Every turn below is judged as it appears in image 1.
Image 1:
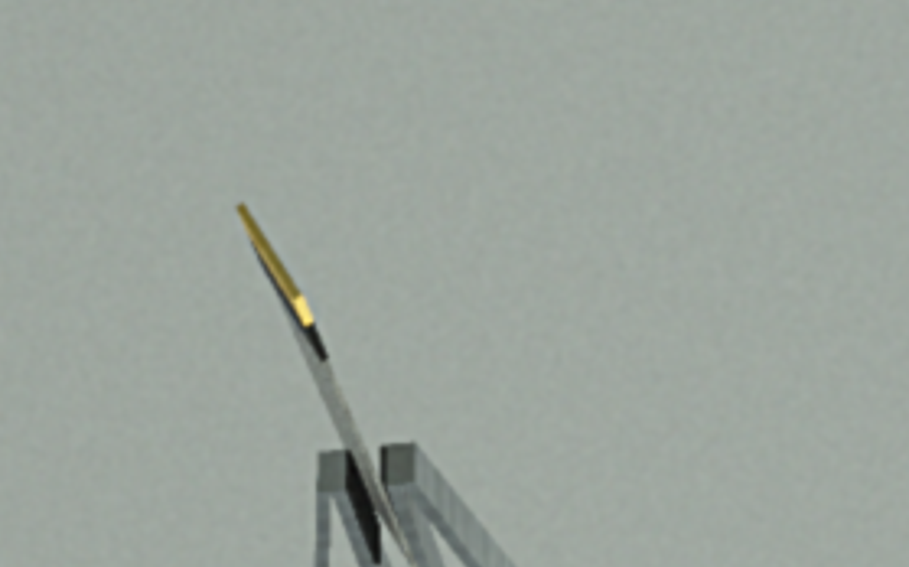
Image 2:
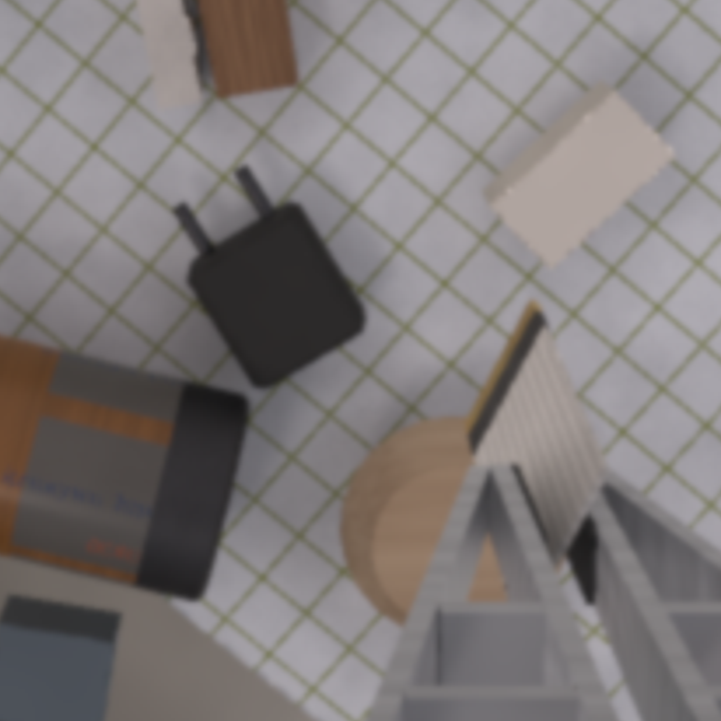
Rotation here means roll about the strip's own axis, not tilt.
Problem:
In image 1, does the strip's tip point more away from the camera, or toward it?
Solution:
toward
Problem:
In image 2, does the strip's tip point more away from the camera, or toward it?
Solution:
away
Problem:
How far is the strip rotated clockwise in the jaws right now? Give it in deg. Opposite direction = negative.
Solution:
-26
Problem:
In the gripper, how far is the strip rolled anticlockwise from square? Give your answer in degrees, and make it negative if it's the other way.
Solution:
26
